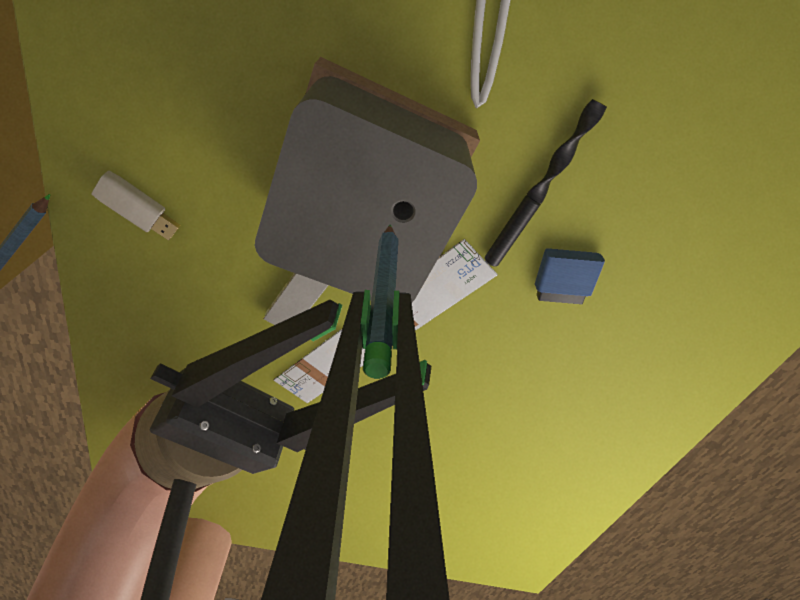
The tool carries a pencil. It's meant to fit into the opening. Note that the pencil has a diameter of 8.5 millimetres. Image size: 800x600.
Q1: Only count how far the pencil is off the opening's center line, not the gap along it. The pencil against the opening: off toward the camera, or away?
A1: away

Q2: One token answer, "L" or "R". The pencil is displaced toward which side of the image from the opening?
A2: L

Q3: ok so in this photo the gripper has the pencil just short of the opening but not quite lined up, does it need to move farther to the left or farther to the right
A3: farther to the right
